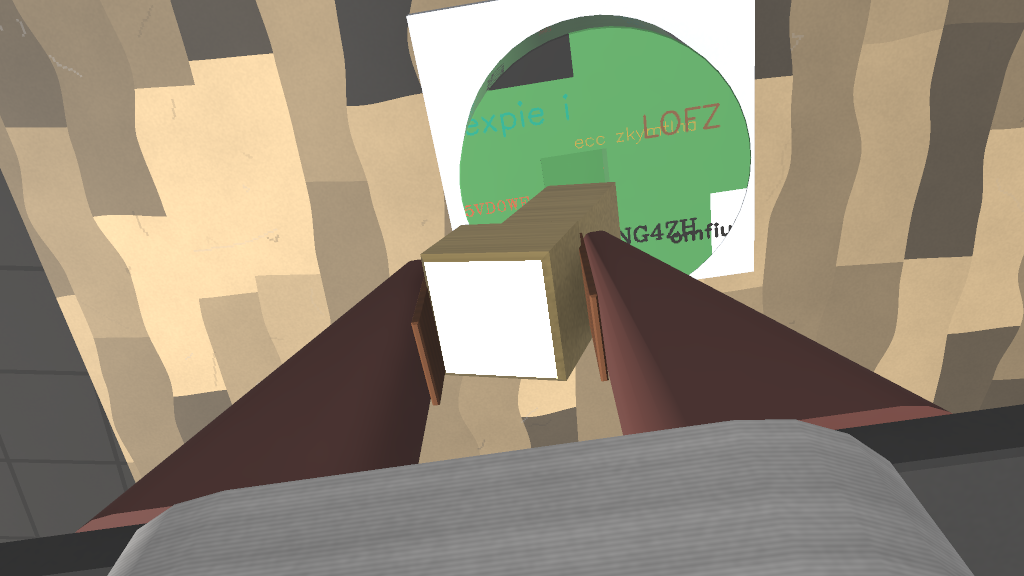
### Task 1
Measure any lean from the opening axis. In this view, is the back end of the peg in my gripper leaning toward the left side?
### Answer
Yes
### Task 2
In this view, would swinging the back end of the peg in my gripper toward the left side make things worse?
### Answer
Yes
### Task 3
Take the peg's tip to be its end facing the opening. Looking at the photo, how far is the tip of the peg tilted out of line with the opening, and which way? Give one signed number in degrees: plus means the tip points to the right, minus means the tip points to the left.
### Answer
19°
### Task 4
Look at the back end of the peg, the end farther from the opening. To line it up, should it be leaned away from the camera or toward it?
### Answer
Away
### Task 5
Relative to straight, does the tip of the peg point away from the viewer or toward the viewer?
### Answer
away
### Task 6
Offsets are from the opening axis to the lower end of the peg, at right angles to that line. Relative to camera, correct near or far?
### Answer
Far
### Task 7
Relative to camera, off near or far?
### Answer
Near
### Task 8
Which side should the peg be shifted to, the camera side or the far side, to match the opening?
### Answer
The far side, 1.0 mm.
